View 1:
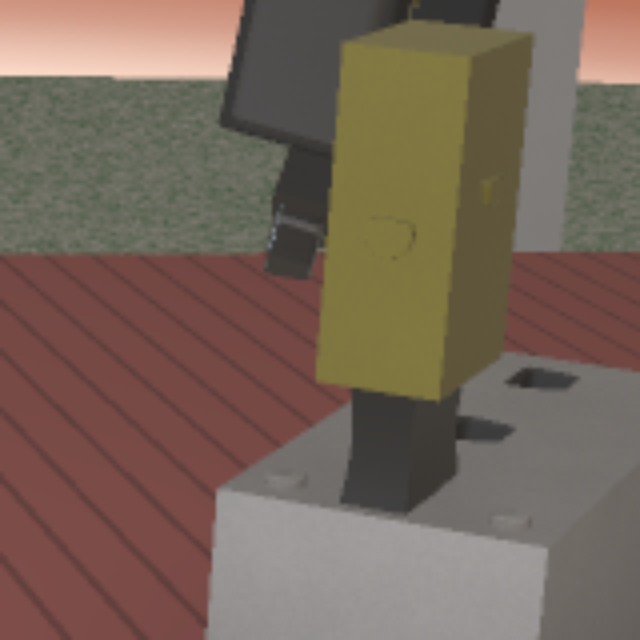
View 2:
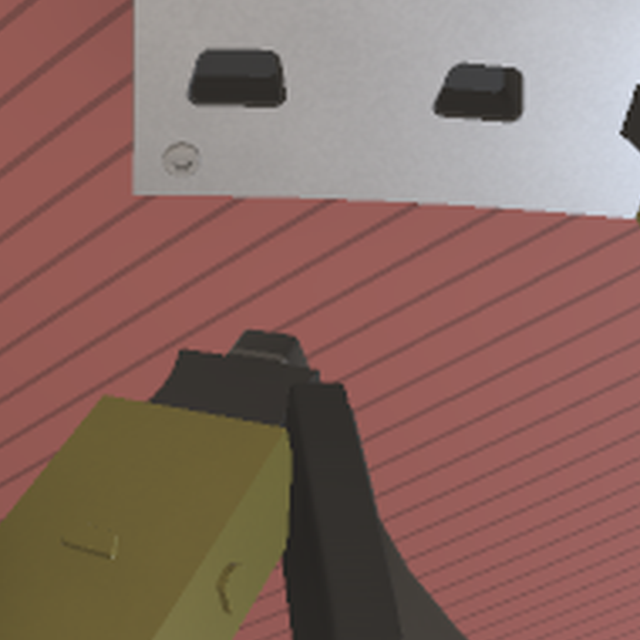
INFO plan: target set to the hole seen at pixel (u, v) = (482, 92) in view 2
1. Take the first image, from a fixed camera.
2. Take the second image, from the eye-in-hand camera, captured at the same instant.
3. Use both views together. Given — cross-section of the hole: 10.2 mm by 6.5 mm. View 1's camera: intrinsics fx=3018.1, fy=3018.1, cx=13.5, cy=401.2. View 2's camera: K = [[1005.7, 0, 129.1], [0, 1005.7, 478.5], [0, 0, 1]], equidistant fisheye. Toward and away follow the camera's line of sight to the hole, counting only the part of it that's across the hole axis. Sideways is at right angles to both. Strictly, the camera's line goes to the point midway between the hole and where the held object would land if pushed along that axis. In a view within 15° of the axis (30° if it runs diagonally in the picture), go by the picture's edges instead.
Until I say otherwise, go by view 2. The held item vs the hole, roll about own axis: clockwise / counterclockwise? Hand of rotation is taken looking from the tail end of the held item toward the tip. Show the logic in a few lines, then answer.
Across its tip, its midline runs from (242, 345) to (307, 355)
Matched to the hole, that would run from (241, 337) to (307, 363)
So it's rolled about 17° counterclockwise
Final answer: counterclockwise

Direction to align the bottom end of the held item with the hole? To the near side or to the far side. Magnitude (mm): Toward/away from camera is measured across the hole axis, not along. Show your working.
View 2: tip at (274, 350), hole at (482, 92)
View 1: tip at (287, 268), hole at (476, 430)
Let g be the gap along the axis, d the offset away from view 2's camera, and s the offset to the right in view 2
s ≈ -32.5 mm
In view 2 it looks 16.4 mm out along the axis: 0.57 g + 0.8 d + 0.2 s = 16.4
In view 1 it looks 17.6 mm out along the axis: 0.97 g - 0.03 d - 0.25 s = 17.6
Solving: g = 10.4 mm, d = 21.2 mm
Final answer: 21.2 mm to the near side

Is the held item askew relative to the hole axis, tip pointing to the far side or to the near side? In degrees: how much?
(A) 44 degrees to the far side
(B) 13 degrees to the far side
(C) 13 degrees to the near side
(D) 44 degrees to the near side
B

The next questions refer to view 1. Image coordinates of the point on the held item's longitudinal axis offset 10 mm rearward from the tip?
(307, 193)

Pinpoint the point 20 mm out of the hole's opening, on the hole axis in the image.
(493, 258)

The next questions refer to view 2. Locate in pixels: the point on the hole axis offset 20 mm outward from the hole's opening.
(534, 196)

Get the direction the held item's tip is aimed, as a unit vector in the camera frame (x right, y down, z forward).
[0.50, -0.68, 0.54]

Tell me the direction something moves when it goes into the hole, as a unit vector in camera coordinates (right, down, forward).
[0.00, -0.79, 0.61]

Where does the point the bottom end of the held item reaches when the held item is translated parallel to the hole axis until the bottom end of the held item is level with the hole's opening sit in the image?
(266, 294)

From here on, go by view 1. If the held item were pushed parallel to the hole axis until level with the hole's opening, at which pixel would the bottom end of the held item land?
(280, 349)

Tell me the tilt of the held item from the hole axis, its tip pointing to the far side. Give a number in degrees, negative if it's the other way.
-29

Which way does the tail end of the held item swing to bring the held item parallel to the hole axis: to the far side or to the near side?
near side

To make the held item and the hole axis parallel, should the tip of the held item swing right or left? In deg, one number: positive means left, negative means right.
-9

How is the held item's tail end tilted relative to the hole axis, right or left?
right
